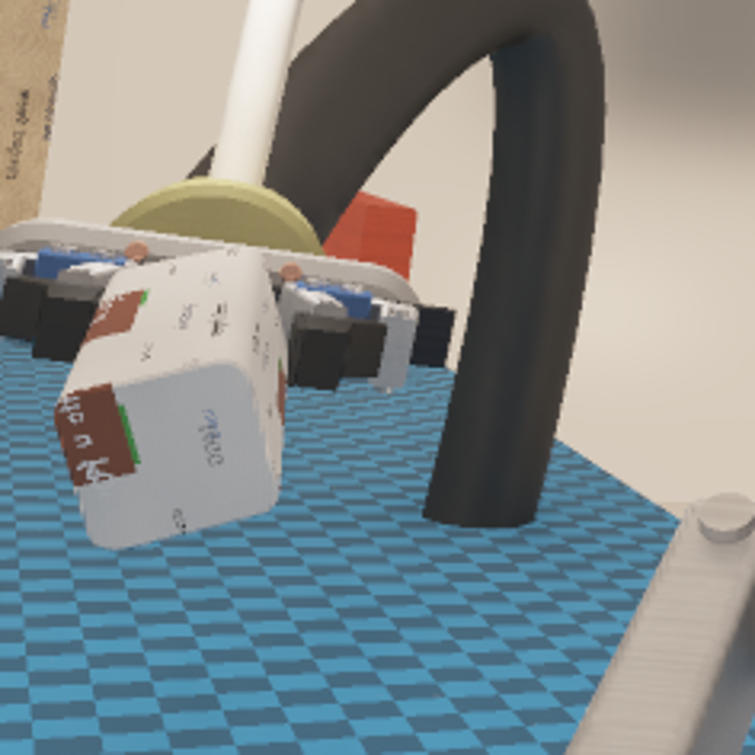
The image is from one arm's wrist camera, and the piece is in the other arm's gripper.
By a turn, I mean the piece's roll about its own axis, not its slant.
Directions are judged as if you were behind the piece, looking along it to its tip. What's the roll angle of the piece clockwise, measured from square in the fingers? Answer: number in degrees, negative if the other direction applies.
+23

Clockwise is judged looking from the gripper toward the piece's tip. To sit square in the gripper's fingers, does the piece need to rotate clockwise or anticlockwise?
Anticlockwise

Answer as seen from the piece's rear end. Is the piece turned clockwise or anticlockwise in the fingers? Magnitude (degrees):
Clockwise, 23°

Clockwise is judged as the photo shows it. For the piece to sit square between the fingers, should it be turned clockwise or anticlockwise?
Clockwise
